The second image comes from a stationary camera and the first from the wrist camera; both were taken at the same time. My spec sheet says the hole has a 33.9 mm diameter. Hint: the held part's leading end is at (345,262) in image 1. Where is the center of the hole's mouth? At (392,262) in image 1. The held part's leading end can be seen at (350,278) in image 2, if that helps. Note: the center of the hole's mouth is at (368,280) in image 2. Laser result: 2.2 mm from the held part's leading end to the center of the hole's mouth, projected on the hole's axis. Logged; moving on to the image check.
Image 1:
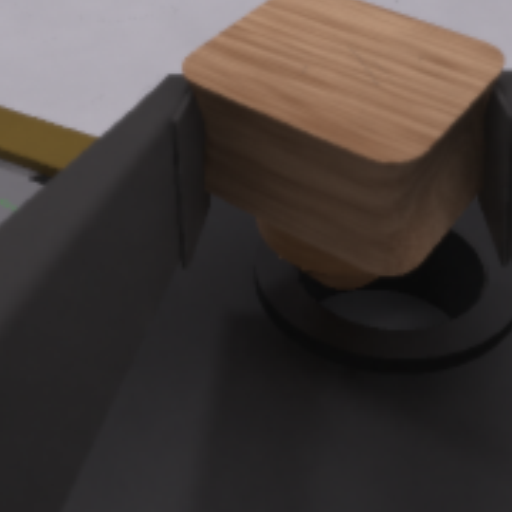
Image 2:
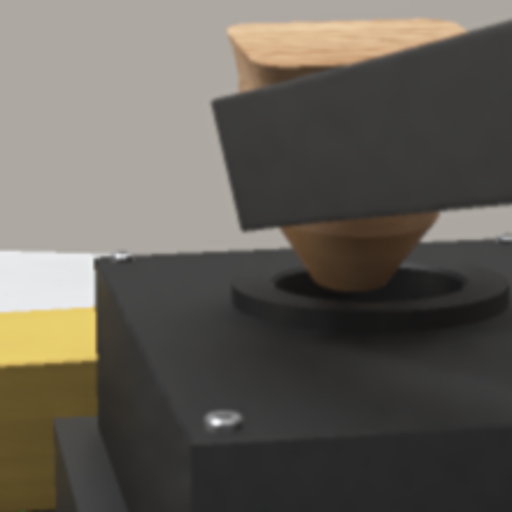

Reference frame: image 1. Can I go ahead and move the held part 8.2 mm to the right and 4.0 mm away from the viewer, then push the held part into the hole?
No. Tilt the held part's top 4° to the right and 8° away from the viewer, pivoting on its leading end. Then make that move, and push it straight in.
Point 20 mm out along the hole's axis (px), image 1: (404,171)
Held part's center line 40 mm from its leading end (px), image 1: (343,75)
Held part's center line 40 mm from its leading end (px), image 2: (357,55)
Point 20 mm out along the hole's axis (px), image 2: (367,170)
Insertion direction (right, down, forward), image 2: [0.03, 0.99, 0.12]
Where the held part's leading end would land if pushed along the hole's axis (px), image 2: (350,290)
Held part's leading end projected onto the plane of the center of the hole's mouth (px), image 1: (344,271)

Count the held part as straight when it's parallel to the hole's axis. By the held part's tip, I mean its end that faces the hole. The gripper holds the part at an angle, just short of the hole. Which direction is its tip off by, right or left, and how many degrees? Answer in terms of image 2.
Left, 2 degrees
